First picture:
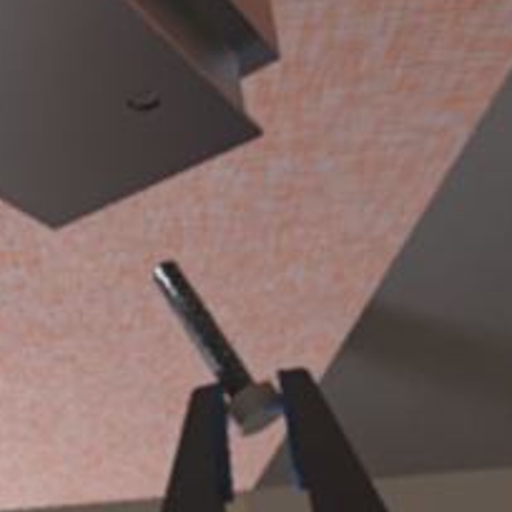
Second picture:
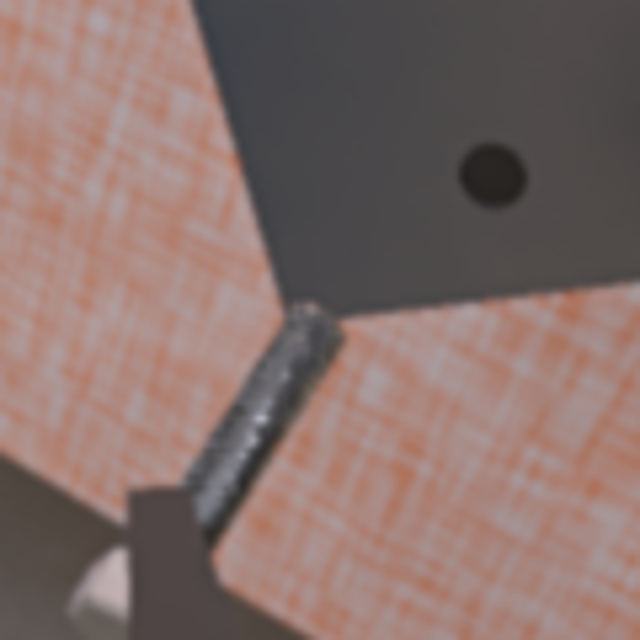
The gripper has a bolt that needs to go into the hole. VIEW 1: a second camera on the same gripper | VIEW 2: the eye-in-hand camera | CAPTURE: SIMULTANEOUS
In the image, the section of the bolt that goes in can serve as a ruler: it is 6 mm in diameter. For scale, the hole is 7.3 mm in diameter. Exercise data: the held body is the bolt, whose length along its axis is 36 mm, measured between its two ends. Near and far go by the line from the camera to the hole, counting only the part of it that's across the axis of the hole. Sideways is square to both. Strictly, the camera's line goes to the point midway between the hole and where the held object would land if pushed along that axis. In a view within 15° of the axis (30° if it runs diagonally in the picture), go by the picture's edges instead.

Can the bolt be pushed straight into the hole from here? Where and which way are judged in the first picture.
No. Tilt the bolt's rear end 23° to the left and 4° further from the camera, pivoting on its tip. Move the bolt 1 mm further from the camera. Then slide it straight in.
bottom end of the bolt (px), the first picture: (163, 269)
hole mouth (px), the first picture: (144, 100)
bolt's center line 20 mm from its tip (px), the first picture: (216, 349)
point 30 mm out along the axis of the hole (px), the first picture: (159, 226)
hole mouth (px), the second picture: (493, 176)
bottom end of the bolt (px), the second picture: (317, 327)
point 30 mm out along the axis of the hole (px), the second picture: (359, 285)
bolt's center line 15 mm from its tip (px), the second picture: (239, 450)
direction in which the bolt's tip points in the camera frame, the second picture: [0.54, -0.75, 0.38]
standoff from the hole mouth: 40 mm
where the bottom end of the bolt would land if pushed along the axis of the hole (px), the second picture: (500, 176)
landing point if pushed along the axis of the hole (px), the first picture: (142, 98)
